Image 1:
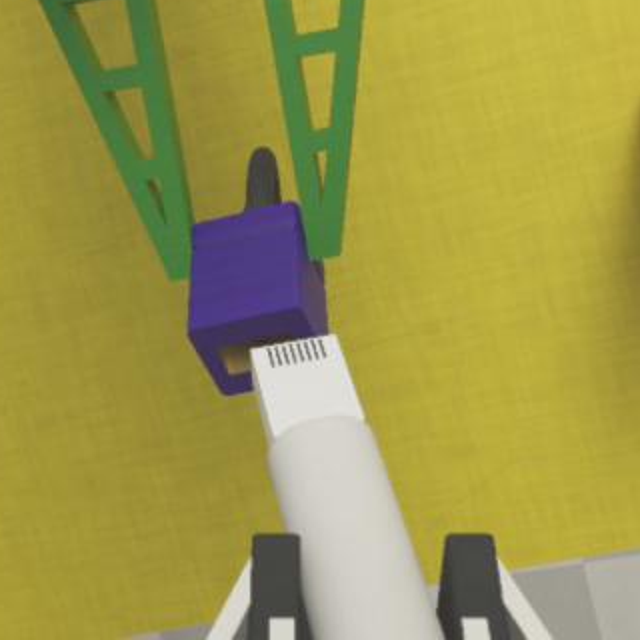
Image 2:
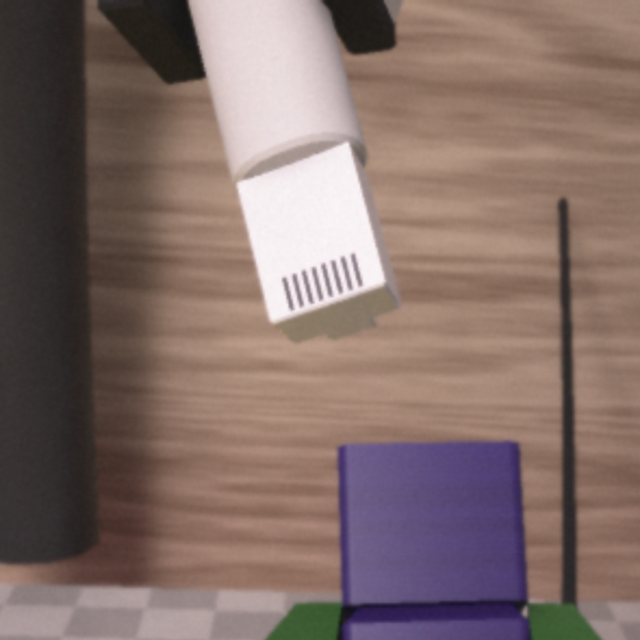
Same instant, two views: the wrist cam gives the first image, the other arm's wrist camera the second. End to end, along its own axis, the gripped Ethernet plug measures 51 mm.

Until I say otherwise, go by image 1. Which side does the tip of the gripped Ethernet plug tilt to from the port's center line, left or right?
Left
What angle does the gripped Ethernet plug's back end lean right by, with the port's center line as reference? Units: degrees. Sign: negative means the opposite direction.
11
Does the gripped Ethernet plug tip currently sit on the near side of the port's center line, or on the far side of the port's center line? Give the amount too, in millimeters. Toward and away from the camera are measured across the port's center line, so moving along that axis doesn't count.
14.2 mm to the near side
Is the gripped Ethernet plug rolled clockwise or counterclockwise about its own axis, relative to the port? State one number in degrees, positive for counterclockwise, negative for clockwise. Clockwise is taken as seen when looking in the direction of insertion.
-17
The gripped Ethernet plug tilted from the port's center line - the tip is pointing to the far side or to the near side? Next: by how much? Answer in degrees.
5° to the far side
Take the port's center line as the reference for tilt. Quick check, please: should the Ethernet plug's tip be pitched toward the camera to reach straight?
Yes
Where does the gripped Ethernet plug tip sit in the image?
(293, 357)
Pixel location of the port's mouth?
(260, 353)
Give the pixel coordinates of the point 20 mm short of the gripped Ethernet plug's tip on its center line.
(329, 477)
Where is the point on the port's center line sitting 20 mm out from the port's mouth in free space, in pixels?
(261, 469)
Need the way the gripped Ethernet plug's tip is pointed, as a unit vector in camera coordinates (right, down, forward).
[-0.23, -0.60, 0.77]
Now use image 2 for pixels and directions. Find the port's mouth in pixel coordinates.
(425, 470)
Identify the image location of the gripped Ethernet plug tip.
(338, 315)
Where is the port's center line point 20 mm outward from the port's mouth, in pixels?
(417, 294)
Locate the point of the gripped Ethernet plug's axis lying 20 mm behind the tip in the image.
(291, 131)
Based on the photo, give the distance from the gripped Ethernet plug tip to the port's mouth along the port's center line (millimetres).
11.8
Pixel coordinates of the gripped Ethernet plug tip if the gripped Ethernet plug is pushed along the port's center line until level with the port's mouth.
(341, 431)
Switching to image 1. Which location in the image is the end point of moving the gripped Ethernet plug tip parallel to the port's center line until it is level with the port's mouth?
(290, 291)
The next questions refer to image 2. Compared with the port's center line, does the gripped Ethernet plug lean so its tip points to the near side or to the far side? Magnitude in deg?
1° to the far side
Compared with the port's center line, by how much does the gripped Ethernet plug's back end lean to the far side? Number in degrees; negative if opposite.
-1
